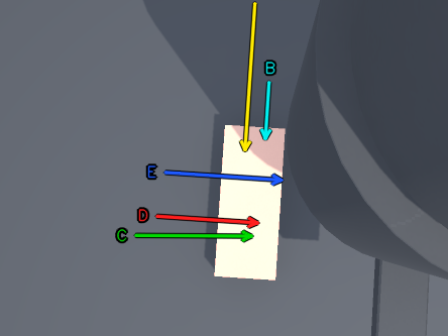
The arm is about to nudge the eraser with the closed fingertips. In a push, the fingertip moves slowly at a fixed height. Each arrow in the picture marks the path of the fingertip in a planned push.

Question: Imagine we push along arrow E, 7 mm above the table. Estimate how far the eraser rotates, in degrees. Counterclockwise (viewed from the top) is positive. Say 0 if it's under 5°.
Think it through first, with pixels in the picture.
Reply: The push goes from (165, 172) to (281, 180).
In the picture, it goes mostly right.
The center of mass is at (250, 202).
The push's line passes above the center of mass.
Pushing right, above the center of mass, turns it clockwise.
Answer: -39
